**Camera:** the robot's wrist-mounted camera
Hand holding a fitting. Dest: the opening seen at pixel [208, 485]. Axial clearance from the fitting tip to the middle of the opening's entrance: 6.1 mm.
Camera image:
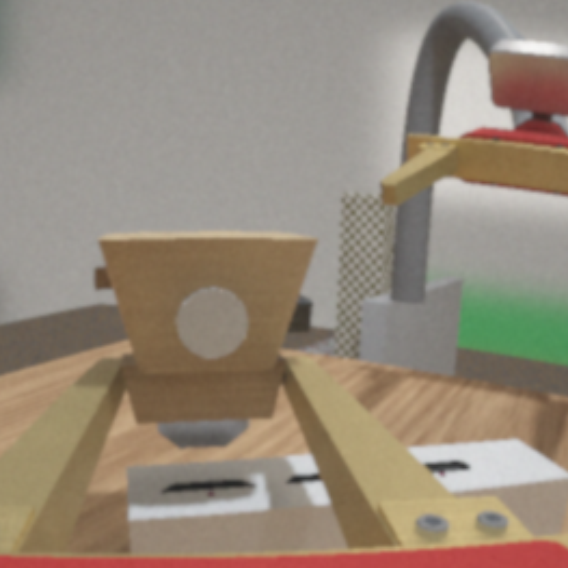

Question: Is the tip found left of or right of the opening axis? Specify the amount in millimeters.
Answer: 1.2 mm left

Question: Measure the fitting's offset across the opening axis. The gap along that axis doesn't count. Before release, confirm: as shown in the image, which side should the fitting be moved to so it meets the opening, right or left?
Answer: Right

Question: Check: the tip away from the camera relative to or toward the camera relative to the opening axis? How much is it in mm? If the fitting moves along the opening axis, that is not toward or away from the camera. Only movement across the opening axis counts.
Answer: 12.2 mm away

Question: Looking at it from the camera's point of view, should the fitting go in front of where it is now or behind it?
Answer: front

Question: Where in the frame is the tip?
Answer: (202, 445)

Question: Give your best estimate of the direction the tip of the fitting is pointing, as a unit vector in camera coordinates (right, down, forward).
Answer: [-0.01, 0.94, 0.35]

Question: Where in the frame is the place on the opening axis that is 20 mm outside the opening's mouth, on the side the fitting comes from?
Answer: (207, 412)

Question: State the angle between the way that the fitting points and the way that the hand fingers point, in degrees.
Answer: 90

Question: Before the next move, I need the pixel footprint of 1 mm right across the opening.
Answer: 3.9

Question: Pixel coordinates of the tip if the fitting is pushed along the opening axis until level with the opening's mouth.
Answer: (203, 466)

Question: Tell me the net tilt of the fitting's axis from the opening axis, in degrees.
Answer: 0
